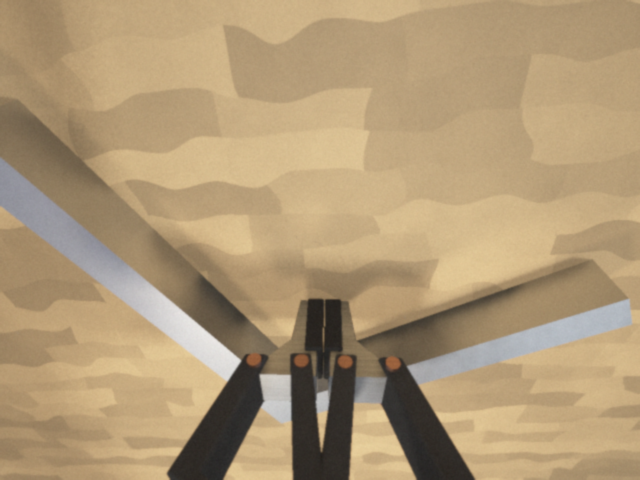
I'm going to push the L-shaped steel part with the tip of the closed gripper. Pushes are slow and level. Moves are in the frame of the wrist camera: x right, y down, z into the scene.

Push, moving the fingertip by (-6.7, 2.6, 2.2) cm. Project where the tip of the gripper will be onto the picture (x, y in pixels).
(177, 361)

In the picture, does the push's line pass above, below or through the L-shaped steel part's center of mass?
Through it

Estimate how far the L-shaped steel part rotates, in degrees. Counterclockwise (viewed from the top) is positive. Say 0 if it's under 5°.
0

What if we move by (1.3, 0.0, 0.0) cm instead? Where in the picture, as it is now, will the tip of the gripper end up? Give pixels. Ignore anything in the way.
(355, 314)

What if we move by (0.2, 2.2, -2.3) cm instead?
(331, 393)
